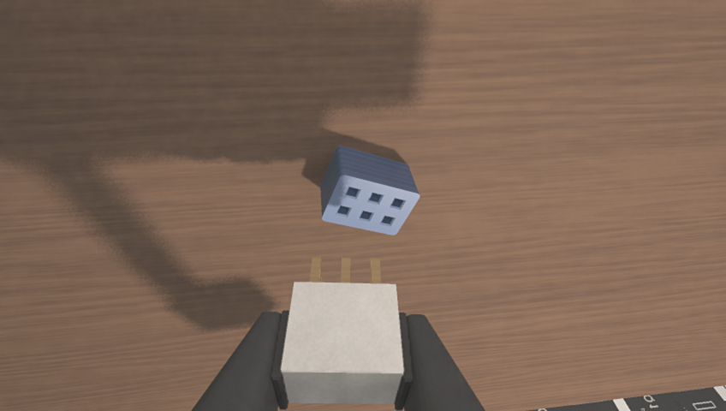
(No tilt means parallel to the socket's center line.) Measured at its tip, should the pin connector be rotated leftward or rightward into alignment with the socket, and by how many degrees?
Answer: Leftward, 6°
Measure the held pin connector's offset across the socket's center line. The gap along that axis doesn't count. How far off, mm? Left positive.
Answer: 10.4 mm
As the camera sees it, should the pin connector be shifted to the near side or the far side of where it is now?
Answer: the near side
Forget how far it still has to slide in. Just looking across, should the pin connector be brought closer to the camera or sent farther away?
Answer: closer
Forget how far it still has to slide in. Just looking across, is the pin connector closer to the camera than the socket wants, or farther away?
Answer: farther away
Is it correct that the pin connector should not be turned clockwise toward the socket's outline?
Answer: No
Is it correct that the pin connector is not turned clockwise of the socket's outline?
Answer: Yes
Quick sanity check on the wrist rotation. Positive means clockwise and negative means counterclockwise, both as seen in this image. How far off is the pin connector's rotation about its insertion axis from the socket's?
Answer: -20°
